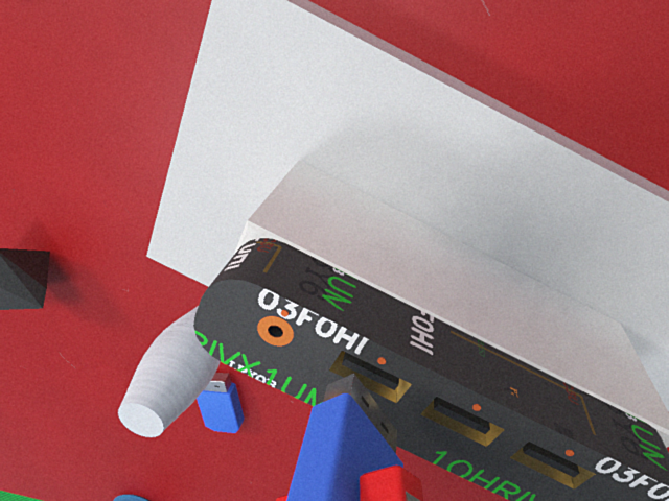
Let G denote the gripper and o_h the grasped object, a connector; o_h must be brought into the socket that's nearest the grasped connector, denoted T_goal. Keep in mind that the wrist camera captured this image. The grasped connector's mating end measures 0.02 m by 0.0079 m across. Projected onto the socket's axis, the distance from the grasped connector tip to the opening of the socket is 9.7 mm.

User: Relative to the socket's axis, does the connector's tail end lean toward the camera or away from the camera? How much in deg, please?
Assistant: Toward, 5.5 deg
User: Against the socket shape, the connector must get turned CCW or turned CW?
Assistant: CCW
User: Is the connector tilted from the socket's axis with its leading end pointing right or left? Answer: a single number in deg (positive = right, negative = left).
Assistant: -2.0
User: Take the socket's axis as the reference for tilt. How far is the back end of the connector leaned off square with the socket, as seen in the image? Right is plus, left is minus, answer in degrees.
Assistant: 2.0°
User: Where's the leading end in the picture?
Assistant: (362, 407)
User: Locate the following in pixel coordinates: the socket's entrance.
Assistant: (369, 377)
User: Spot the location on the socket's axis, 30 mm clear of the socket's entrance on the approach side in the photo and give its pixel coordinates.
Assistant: (350, 480)
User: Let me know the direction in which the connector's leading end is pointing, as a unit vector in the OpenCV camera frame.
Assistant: [0.15, -0.40, 0.90]
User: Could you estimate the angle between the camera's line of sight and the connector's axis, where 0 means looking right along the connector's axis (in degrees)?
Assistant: 43.2 deg
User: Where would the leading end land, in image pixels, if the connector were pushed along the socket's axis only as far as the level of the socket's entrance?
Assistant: (368, 379)
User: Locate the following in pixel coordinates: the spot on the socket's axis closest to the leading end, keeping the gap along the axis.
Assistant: (364, 405)
